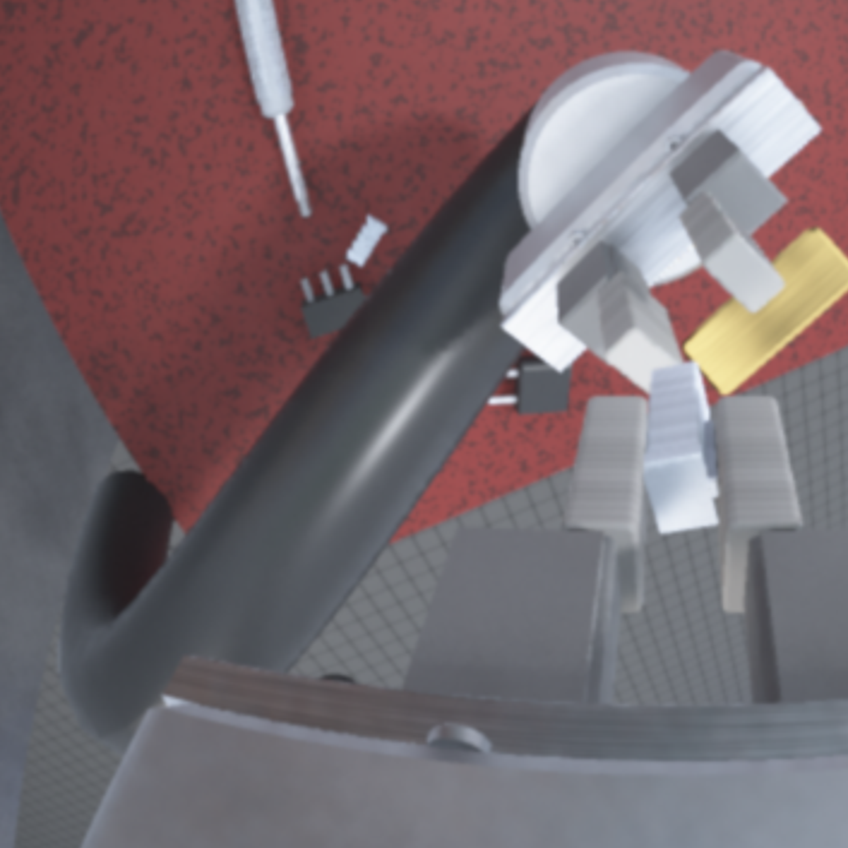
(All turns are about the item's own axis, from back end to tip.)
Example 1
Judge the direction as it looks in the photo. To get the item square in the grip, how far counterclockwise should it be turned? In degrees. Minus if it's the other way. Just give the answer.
-12
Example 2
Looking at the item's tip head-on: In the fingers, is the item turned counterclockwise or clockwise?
Clockwise
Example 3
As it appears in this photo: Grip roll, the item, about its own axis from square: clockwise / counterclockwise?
Counterclockwise
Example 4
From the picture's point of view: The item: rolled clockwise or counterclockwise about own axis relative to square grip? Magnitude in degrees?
Counterclockwise, 12°
